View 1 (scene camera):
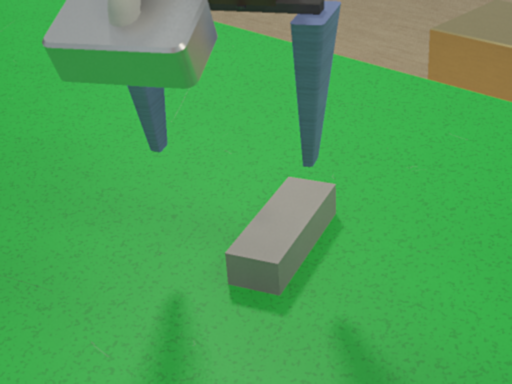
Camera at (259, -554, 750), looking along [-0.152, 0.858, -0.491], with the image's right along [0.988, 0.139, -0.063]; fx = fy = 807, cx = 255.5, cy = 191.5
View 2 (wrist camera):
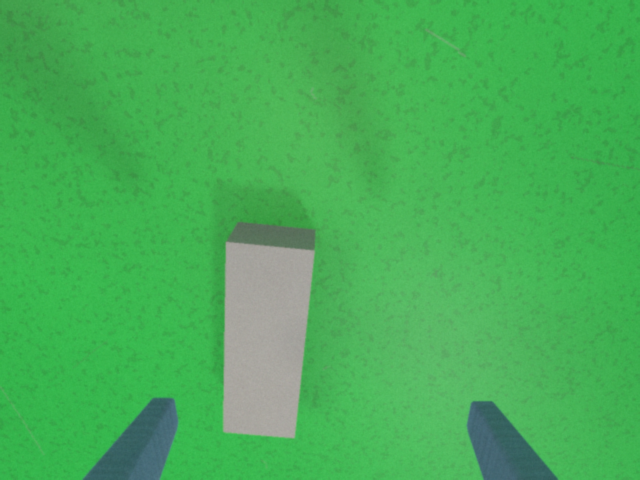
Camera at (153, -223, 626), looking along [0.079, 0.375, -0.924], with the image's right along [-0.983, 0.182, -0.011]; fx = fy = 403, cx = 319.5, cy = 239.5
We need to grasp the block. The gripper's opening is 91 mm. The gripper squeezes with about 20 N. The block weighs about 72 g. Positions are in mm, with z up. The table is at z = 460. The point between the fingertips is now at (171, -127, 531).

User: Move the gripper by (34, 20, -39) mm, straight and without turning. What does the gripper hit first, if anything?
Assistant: Nothing
